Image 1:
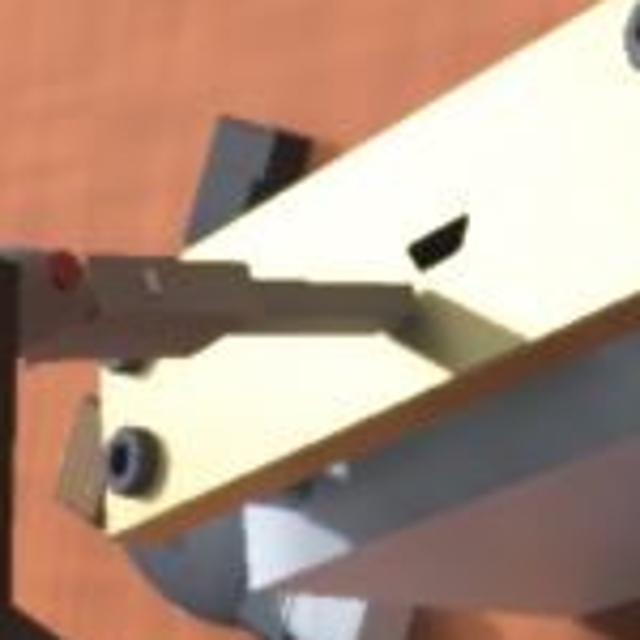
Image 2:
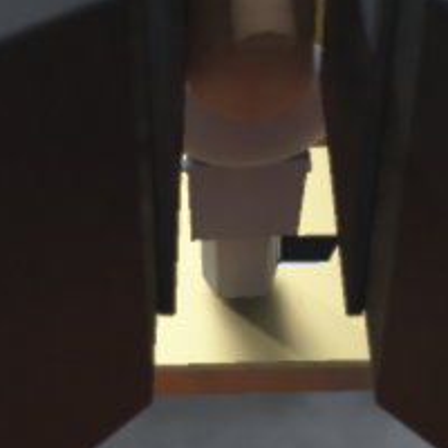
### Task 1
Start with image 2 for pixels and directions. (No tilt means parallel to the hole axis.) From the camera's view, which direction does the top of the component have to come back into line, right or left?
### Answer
Left
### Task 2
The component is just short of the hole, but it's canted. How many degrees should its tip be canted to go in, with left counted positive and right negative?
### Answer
-3°
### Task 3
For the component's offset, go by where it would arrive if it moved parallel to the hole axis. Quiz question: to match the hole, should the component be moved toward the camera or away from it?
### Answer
Away from it
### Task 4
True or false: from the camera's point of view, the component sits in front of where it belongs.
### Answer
True
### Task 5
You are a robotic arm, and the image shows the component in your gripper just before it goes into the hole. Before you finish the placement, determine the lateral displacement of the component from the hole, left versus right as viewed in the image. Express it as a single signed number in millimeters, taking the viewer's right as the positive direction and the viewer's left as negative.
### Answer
-6 mm
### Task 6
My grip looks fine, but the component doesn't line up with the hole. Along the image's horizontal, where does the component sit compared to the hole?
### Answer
To the left of it.
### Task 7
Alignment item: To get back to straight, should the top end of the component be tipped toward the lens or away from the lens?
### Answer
The top end should be tipped 11° away from the lens.
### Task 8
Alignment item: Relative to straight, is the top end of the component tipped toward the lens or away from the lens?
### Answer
The top end is tipped 11° toward the lens.
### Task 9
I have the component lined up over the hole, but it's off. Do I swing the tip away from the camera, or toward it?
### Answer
Toward the camera.
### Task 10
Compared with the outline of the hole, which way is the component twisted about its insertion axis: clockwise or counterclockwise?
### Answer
It's twisted counterclockwise.
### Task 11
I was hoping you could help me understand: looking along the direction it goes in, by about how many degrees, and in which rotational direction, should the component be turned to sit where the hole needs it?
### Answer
4° clockwise
